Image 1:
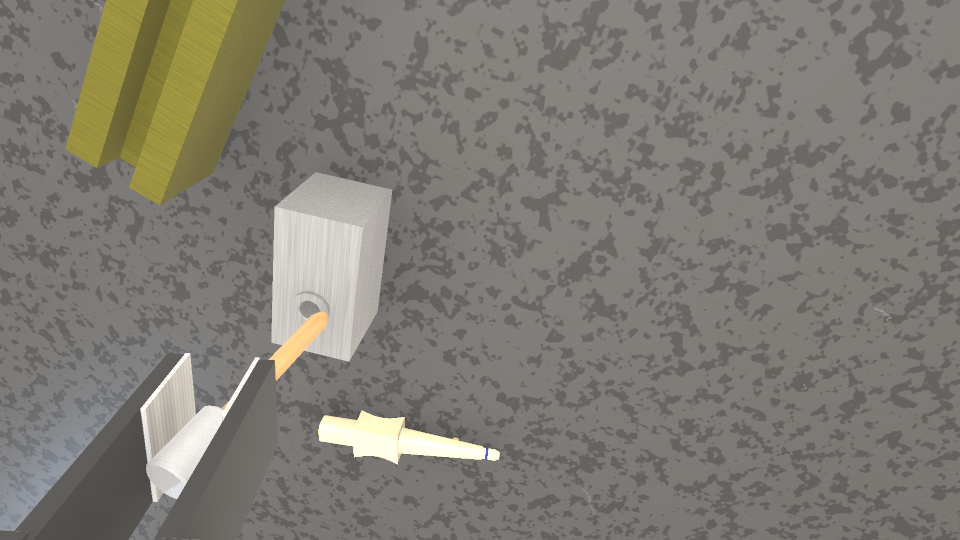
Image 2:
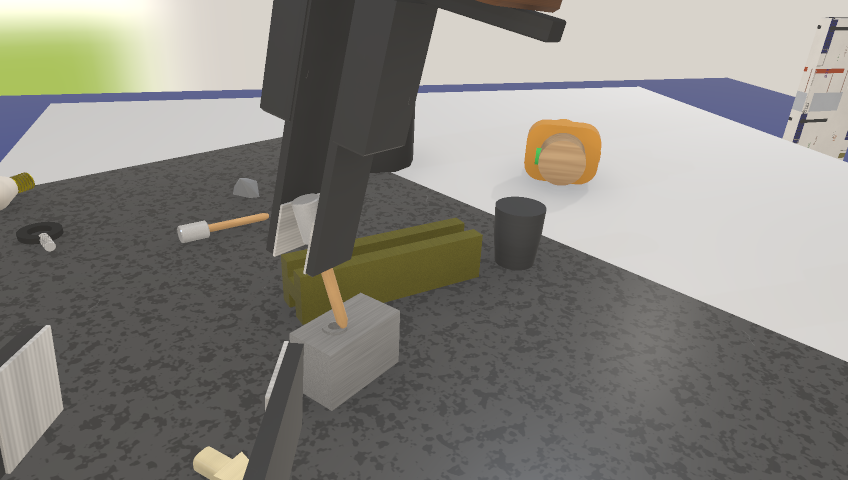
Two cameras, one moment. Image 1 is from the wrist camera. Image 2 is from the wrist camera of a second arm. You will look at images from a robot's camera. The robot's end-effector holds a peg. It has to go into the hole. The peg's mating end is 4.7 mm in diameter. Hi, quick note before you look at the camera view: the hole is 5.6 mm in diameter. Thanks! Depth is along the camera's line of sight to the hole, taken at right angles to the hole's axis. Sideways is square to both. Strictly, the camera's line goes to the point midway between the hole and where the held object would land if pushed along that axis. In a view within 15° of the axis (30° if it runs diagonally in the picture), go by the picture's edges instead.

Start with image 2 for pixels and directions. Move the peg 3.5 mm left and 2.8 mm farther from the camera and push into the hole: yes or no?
No. Swing the peg's tail end 13° right, pivoting on its tip. Then make that move, and guide it straight in.
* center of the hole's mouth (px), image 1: (309,310)
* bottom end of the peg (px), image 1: (323,315)
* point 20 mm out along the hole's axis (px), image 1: (276,354)
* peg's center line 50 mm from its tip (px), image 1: (186,461)
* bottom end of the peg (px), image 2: (343,326)
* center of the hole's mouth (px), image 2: (334,325)
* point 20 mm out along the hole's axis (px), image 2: (333,281)
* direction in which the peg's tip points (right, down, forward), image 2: [0.19, 0.88, 0.44]
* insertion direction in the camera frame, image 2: [-0.04, 0.89, 0.45]
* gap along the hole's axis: 1.2 mm
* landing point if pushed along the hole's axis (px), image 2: (343,328)
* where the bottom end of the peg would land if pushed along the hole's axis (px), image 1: (325,313)
